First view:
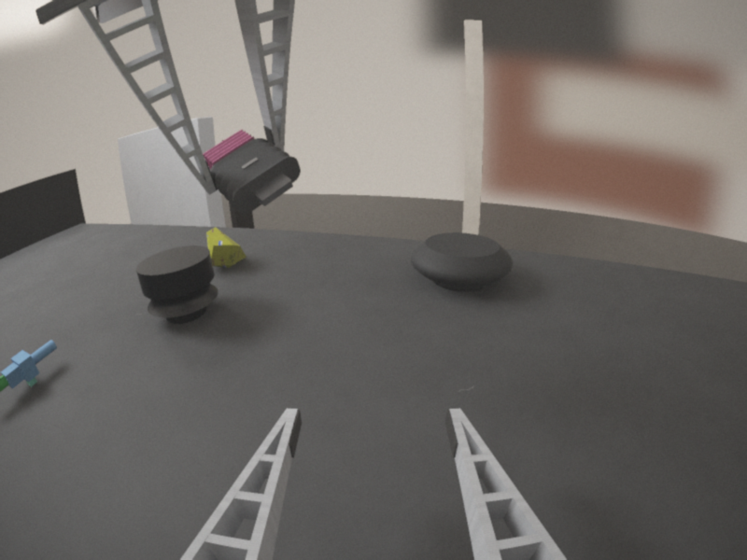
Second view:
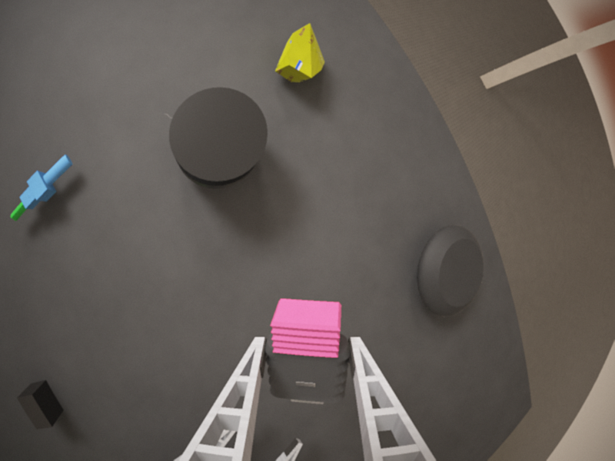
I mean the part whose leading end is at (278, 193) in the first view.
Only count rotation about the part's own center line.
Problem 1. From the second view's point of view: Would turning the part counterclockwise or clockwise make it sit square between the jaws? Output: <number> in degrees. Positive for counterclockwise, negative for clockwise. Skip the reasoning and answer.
+7
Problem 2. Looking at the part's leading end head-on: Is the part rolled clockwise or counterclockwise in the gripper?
counterclockwise
